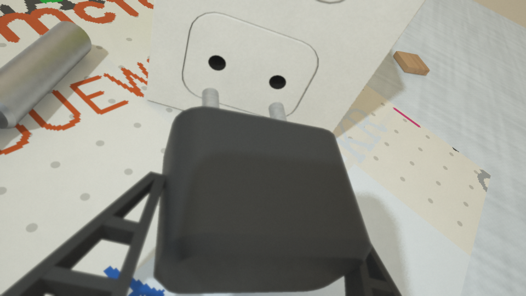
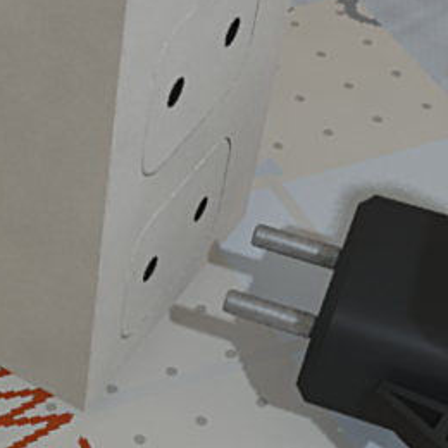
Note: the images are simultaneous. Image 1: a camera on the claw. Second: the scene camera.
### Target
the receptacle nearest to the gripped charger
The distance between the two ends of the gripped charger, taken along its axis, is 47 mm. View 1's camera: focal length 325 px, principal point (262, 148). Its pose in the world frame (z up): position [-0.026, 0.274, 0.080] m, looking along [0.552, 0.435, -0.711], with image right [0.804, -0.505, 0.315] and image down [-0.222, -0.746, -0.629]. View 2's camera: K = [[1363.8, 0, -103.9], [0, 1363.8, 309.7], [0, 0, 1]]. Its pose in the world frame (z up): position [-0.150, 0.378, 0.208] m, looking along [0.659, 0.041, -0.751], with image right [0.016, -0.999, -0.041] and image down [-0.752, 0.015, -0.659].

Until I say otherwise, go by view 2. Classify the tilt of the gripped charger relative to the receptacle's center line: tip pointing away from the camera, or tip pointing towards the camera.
Towards
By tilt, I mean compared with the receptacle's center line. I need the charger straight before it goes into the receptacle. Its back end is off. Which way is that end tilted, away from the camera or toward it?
Away from the camera.
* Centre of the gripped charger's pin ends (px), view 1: (244, 99)
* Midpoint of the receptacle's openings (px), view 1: (247, 72)
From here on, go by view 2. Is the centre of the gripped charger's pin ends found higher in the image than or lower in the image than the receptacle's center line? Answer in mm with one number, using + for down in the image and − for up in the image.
-0.4
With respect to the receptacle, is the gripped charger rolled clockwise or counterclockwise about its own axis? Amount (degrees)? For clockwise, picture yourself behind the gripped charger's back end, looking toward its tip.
Clockwise, 3°
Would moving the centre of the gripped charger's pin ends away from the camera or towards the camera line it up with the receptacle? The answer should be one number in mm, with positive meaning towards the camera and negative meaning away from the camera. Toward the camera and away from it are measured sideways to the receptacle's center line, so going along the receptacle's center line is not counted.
-0.1
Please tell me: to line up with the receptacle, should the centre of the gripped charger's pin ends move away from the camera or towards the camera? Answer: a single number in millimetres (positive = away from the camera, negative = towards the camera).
0.1
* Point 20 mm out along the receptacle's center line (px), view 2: (273, 283)
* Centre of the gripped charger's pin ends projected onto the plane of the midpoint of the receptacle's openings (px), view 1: (248, 72)
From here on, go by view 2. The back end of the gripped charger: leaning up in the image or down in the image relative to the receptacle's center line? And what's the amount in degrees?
Up, 8°
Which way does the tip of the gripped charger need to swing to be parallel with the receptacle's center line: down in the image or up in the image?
Up
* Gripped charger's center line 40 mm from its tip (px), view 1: (261, 239)
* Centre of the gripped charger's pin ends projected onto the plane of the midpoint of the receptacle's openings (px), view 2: (176, 236)
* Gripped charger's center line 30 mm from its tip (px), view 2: (406, 316)
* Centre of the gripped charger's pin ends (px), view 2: (240, 266)
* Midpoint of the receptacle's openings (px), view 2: (176, 238)
